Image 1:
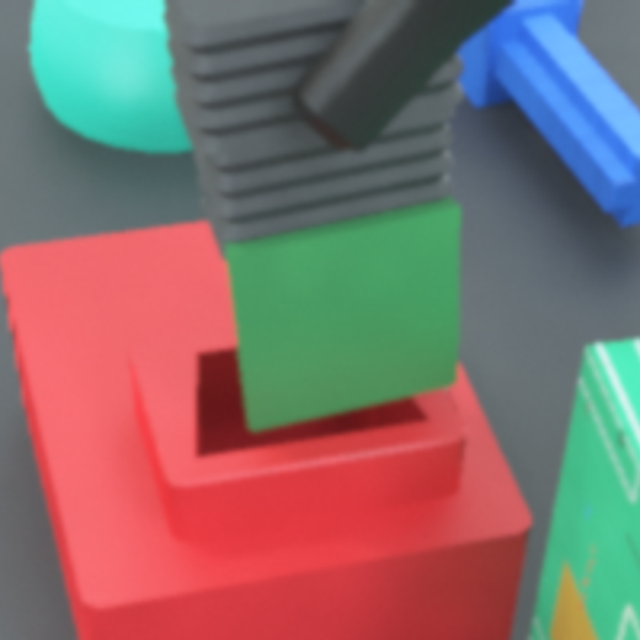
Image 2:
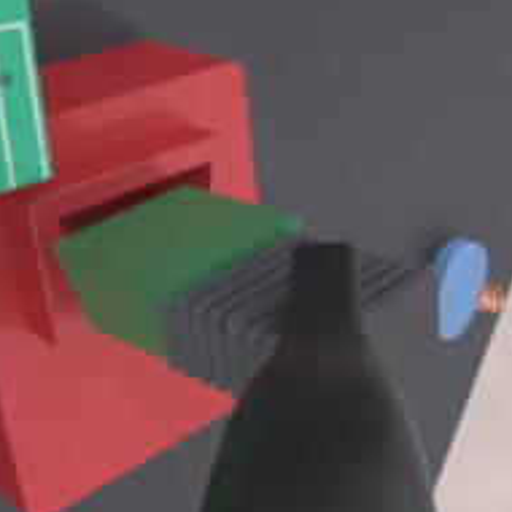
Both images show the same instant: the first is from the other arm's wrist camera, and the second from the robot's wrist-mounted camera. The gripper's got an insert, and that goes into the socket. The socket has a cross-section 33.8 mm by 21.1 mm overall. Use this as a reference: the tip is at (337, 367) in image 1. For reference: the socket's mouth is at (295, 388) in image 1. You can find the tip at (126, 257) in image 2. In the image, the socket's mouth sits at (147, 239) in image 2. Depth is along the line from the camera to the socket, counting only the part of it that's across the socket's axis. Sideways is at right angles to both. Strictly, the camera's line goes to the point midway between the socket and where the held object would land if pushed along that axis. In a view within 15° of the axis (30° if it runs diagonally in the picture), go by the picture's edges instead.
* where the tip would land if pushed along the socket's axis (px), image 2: (119, 254)
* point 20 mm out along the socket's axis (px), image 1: (296, 271)
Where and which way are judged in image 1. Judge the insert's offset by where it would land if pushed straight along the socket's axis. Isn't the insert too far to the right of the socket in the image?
Yes
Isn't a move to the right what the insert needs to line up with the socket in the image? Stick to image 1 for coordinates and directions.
No
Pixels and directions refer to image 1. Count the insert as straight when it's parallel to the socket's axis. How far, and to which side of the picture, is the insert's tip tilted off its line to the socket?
4.5° to the right
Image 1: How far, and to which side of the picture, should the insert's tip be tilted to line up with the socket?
4.5° to the left
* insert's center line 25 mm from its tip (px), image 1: (327, 220)
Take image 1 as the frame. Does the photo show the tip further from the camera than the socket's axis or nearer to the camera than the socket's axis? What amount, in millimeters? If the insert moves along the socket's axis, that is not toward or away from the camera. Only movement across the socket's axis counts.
further, 2.2 mm
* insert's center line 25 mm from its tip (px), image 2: (223, 292)
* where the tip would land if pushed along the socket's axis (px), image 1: (336, 379)
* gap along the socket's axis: 2.2 mm
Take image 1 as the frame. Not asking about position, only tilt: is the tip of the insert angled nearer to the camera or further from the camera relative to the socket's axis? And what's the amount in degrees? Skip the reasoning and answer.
further, 1.8°
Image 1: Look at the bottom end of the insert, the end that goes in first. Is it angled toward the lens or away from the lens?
away
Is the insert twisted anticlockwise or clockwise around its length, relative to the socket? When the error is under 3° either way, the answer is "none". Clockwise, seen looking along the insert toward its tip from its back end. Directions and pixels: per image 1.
none
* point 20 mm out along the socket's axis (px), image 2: (216, 270)
